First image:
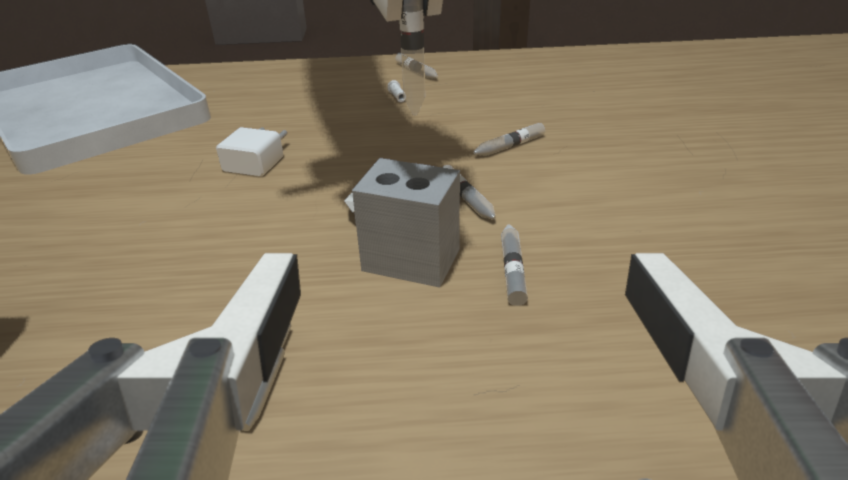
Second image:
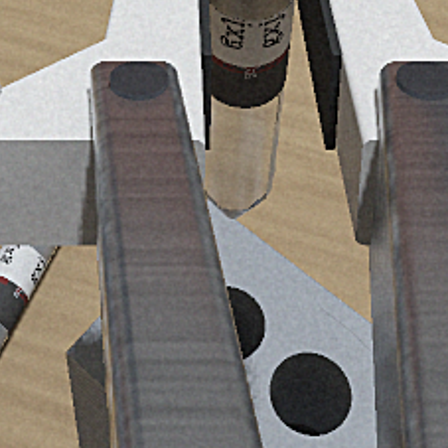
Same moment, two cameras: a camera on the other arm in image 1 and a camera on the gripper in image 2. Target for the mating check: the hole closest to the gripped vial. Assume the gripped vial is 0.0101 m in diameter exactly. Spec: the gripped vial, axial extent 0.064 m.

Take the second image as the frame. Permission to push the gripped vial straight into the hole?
Not yet. Move the gripped vial 1.0 mm away from the camera. Then slide it straight in.
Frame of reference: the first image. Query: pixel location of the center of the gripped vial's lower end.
(415, 114)
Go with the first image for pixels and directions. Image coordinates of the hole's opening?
(417, 183)
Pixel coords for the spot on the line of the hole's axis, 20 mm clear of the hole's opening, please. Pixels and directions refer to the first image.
(416, 148)
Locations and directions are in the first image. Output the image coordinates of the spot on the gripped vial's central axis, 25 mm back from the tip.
(413, 62)
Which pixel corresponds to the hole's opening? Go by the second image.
(226, 323)
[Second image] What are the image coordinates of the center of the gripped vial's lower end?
(232, 210)
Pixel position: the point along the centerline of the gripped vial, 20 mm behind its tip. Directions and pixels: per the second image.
(238, 128)
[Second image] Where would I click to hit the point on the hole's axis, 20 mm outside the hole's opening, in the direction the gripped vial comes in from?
(230, 263)
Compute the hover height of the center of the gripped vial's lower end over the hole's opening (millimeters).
36.8 mm
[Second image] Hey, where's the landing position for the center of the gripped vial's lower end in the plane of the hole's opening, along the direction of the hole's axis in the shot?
(224, 329)
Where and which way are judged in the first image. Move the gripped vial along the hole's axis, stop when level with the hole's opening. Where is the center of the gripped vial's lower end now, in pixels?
(417, 182)
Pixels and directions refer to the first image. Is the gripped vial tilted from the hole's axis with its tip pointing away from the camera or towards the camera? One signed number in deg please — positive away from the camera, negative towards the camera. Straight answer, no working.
0
